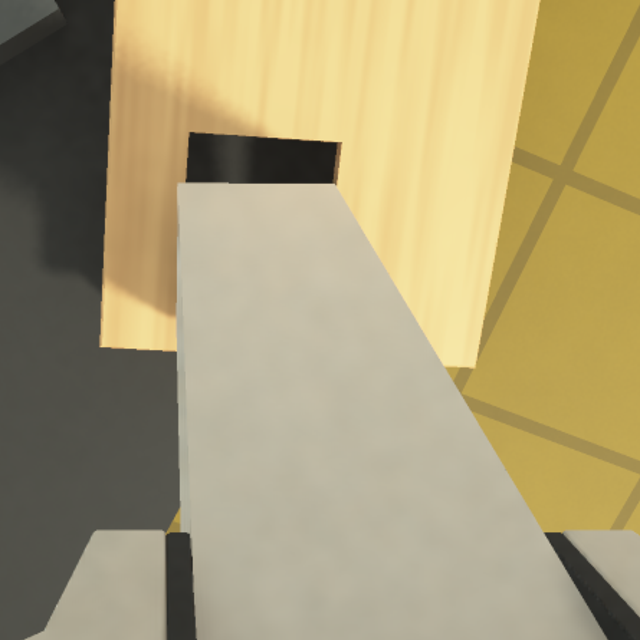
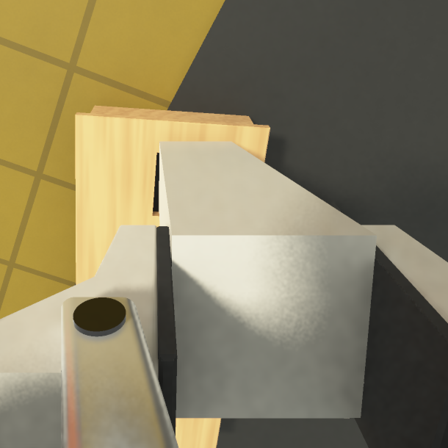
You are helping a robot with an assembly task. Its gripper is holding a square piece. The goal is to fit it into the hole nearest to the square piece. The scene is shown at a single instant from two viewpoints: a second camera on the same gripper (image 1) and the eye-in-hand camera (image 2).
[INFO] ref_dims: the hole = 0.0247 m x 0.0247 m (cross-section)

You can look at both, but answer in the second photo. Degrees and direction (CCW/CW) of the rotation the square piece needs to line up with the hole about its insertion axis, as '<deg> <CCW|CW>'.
4 CW
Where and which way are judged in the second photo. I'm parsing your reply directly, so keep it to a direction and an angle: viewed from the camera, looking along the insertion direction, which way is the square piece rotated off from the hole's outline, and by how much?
counterclockwise 4°
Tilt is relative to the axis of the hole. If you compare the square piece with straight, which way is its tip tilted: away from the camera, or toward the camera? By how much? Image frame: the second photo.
Away from the camera, 12 degrees
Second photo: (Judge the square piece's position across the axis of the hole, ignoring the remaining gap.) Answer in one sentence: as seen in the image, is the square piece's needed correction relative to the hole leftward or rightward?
Its needed correction is leftward.
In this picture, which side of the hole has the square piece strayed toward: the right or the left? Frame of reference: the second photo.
It has strayed toward the right.
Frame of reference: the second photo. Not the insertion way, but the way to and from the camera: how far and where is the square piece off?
6.0 mm too close to the camera
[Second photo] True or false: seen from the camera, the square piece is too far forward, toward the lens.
True
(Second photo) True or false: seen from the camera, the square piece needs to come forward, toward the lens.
False
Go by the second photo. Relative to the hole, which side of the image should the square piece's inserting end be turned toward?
Right
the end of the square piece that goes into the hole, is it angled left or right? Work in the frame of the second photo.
left
